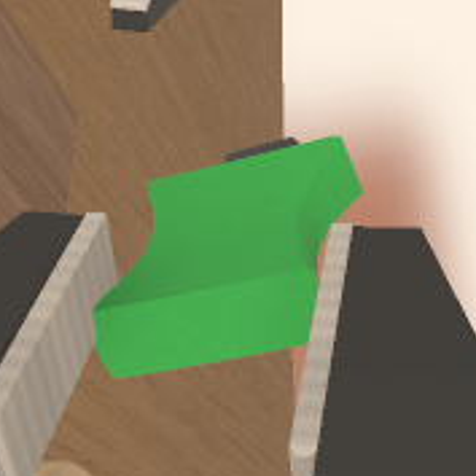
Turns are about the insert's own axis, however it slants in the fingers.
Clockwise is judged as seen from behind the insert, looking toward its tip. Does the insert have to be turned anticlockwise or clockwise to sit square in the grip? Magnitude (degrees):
17° clockwise
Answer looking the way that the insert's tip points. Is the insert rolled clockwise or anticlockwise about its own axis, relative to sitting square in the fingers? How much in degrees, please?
17° anticlockwise
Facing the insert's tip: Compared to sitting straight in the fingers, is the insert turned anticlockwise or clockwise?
Clockwise
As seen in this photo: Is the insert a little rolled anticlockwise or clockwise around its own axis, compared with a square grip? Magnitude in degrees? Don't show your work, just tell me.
17° anticlockwise
